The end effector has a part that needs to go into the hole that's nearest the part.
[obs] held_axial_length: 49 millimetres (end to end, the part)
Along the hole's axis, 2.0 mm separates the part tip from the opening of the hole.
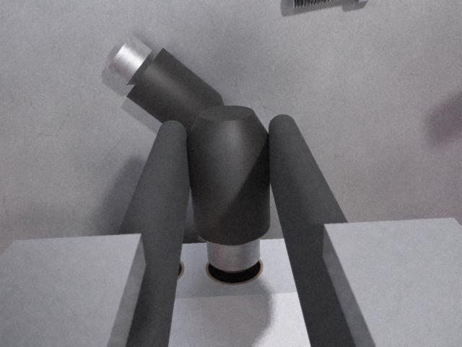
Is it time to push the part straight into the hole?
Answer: Yes. It's lined up and straight, so slide it straight in.
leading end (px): [234, 261]
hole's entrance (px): [234, 266]
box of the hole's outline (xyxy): [208, 251, 260, 283]
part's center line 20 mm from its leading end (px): [231, 206]
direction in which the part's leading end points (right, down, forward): [0.05, 0.91, 0.40]
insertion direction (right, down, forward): [0.05, 0.91, 0.40]
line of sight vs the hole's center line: 55°
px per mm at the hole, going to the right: 3.1
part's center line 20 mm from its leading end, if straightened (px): [231, 206]
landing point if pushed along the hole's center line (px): [234, 266]
